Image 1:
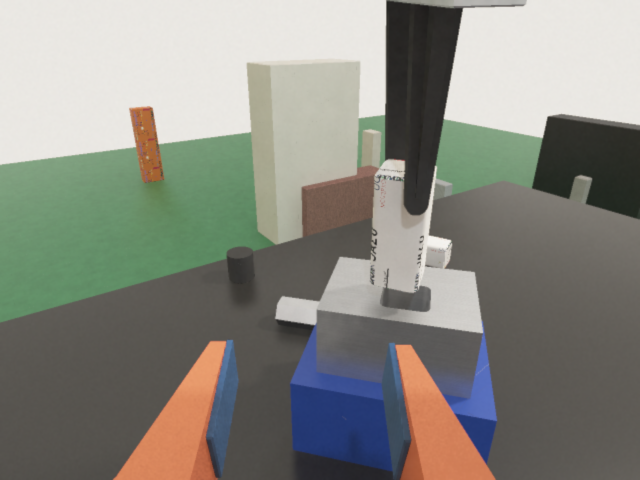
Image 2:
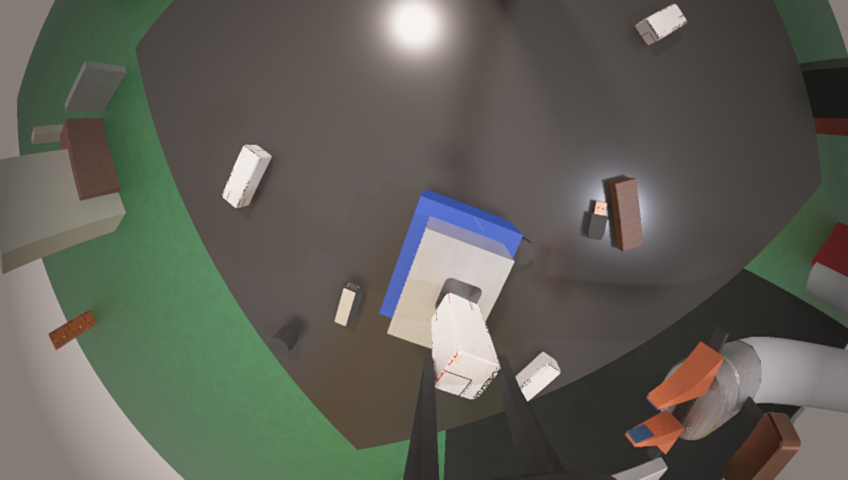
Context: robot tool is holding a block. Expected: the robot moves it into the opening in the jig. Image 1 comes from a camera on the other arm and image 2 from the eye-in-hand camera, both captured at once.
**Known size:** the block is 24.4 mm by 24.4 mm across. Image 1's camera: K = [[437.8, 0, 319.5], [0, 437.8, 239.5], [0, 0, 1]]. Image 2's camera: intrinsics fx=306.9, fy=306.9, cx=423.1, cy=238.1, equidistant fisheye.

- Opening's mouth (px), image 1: (405, 296)
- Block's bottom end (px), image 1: (397, 276)
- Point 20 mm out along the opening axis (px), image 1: (409, 262)
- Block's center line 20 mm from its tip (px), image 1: (400, 243)
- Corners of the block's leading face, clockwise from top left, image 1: (381, 261), (423, 269), (415, 293), (369, 284)
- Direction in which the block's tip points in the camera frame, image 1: [0.02, 0.86, 0.50]
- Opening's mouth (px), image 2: (458, 299)
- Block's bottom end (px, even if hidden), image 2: (455, 314)
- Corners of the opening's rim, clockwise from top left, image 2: (447, 275), (484, 289), (468, 321), (432, 309)
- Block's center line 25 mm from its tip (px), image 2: (459, 337)
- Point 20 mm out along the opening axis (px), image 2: (458, 314)
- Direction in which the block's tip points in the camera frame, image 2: [0.00, -0.28, 0.96]
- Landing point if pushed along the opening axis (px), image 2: (455, 306)
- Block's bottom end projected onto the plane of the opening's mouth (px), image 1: (395, 295)

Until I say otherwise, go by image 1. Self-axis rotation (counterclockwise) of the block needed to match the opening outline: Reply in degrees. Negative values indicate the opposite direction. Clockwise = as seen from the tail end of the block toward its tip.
+7

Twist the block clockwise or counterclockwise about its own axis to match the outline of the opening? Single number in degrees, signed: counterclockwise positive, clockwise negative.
+7

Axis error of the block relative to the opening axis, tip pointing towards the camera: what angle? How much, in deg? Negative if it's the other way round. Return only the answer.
-5

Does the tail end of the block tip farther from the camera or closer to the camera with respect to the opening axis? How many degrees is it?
5° closer

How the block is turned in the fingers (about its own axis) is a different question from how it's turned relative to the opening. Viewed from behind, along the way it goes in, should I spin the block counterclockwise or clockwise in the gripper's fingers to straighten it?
counterclockwise
